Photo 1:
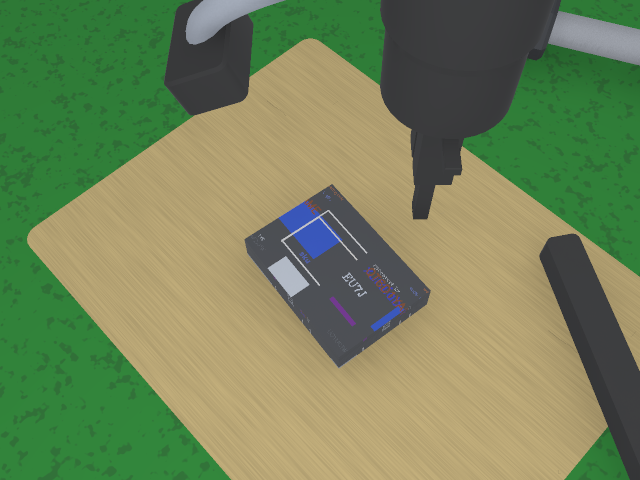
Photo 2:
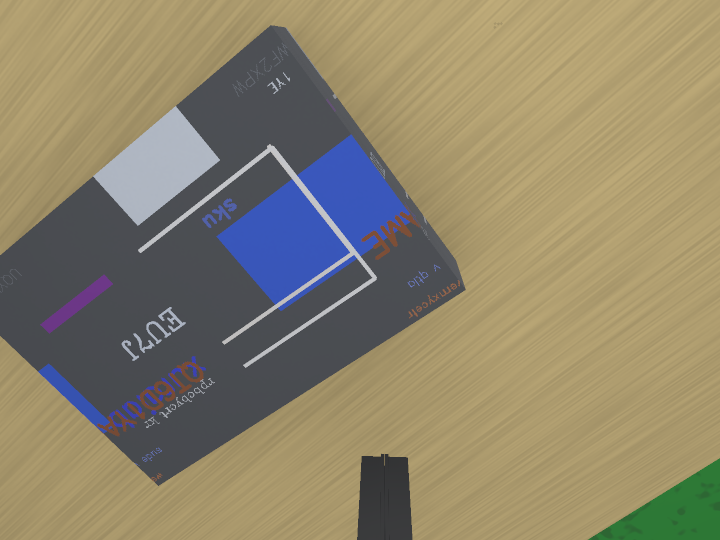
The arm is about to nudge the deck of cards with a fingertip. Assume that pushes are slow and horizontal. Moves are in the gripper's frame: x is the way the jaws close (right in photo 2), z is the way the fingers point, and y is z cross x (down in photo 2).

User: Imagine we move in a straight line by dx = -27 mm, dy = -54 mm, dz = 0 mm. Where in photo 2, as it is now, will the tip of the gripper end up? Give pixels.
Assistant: (277, 283)

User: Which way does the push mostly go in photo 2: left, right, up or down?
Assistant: up

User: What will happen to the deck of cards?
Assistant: It slides, and turns counterclockwise by about 15° (seen from above).

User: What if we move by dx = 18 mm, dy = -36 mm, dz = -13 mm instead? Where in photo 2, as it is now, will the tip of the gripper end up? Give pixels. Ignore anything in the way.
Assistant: (467, 381)

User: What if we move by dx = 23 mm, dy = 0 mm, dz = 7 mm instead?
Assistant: (466, 452)

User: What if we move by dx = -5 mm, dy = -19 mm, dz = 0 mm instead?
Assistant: (365, 409)
